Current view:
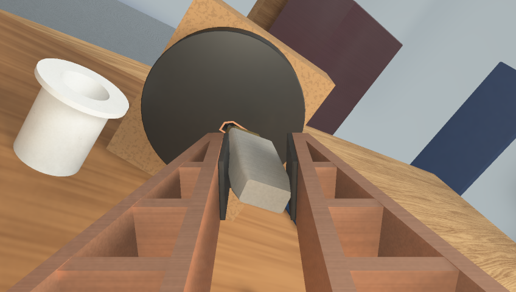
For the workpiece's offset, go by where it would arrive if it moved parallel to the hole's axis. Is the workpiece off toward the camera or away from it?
toward
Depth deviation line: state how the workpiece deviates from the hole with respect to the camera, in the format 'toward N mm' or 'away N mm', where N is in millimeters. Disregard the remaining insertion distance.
toward 4 mm
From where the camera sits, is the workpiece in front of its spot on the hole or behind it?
in front
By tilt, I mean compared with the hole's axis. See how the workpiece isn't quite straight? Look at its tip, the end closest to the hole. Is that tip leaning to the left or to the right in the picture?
Left
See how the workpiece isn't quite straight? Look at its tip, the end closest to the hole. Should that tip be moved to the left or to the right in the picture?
Right
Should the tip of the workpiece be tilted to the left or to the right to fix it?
The tip should be tilted to the right.
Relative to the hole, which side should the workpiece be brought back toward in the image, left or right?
Left
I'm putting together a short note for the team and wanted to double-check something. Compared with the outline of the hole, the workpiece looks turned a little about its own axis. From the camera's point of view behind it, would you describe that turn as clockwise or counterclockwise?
Counterclockwise
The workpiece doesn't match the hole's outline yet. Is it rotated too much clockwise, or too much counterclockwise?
It's rotated too much counterclockwise.
